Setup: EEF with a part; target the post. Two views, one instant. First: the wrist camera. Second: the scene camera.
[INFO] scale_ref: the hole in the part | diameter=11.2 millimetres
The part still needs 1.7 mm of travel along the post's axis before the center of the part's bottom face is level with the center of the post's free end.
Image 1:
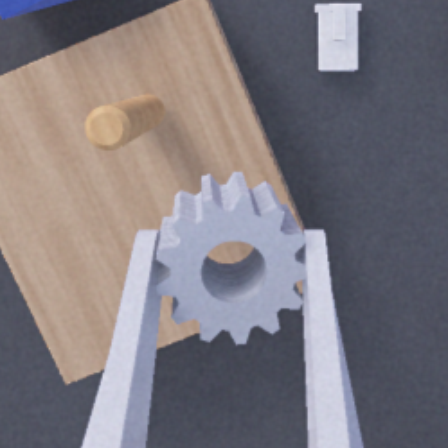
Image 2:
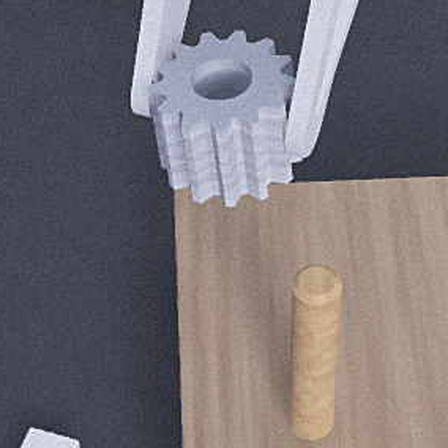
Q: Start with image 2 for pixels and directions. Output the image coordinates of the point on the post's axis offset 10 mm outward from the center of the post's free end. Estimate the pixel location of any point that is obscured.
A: [318, 246]
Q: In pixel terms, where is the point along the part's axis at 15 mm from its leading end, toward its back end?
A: [223, 96]
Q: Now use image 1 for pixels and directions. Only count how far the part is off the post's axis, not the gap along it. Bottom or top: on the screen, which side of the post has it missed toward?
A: bottom
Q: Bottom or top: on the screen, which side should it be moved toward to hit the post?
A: top
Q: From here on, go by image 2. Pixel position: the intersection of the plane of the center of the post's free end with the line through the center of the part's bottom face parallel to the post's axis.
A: [231, 161]
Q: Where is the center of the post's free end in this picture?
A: [317, 280]
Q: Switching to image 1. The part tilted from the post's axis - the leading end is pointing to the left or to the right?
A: Left
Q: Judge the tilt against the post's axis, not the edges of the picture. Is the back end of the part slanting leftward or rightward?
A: It slants rightward.
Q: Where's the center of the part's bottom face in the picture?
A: [228, 236]
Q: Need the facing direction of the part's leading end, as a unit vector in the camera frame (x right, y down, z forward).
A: [-0.11, -0.19, 0.98]
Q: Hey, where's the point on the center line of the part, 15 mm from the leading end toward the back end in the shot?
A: [232, 263]
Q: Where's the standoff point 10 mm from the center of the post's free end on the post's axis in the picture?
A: [93, 134]
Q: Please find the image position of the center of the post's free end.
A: [106, 128]
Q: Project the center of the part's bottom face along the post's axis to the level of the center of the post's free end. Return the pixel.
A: [228, 234]
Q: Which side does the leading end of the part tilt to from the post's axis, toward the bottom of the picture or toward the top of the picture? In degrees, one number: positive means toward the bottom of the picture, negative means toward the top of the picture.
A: -3
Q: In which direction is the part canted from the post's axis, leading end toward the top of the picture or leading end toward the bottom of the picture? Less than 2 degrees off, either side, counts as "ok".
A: Up
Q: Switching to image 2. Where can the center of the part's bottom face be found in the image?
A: [231, 155]
